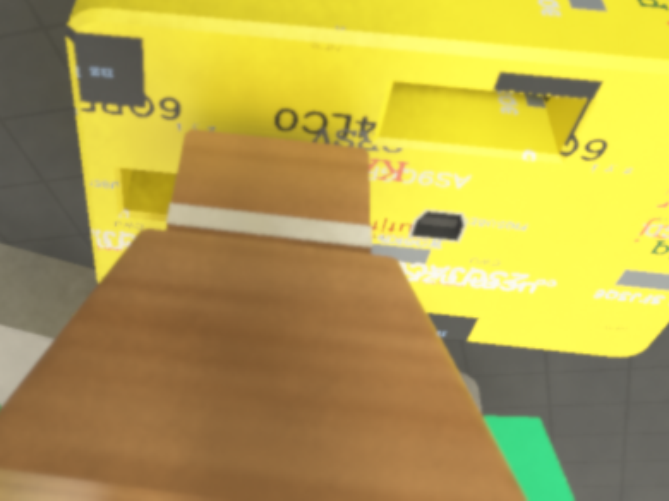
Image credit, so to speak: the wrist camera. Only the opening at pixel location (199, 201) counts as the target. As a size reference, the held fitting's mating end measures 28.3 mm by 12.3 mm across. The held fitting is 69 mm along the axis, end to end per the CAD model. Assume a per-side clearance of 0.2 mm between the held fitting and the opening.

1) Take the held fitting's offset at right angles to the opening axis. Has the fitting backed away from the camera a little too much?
No

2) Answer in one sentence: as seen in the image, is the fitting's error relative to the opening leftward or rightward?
Its error is rightward.
